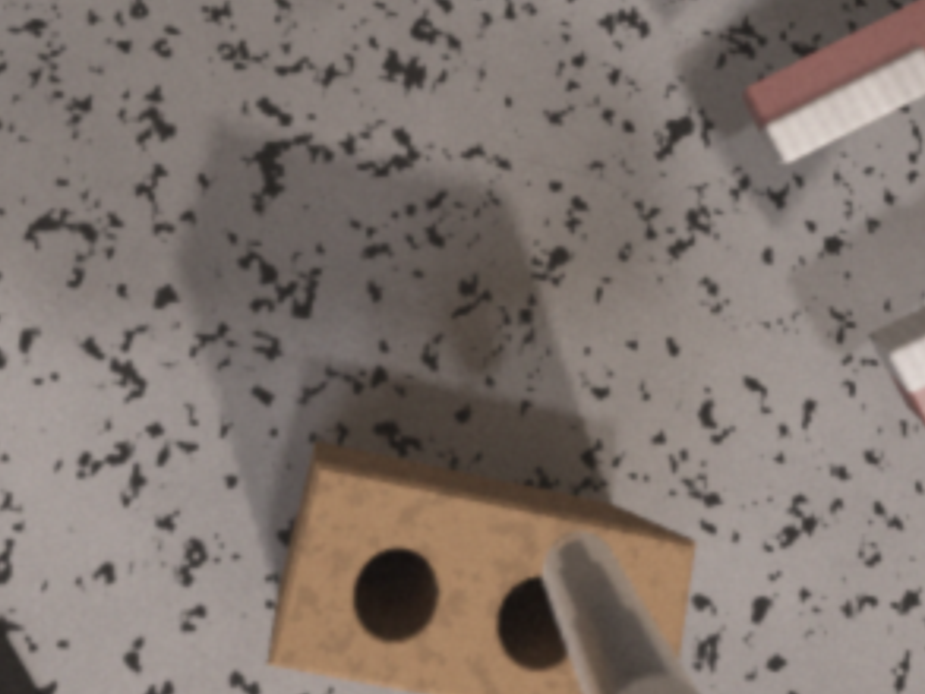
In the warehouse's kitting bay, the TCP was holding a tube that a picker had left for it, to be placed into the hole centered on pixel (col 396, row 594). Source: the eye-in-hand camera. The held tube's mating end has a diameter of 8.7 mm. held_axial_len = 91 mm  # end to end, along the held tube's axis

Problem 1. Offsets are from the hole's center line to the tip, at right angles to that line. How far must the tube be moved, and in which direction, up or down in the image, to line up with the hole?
7.4 mm down
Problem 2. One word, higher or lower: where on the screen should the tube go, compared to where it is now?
lower
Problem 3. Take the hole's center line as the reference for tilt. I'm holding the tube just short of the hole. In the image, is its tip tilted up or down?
Up
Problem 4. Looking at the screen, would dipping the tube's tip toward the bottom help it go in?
Yes
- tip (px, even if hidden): (579, 569)
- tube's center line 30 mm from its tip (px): (624, 664)
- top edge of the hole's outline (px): (397, 547)
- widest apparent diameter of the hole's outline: 94 px
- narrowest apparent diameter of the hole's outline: 84 px
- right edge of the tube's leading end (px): (612, 569)
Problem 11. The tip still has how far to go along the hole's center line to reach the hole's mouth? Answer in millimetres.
Unclear from nearly end-on: about 17 to 35 mm. A look from the side would help.
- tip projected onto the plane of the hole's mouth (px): (530, 532)
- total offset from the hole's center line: 20.1 mm
